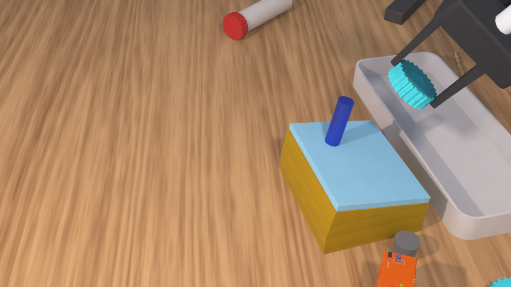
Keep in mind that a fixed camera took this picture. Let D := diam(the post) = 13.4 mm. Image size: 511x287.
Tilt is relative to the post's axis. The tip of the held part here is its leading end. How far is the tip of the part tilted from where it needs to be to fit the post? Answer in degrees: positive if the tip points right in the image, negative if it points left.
-26°
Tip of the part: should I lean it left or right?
Right.
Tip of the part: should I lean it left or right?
Right.
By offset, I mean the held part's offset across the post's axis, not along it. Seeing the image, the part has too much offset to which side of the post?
The right
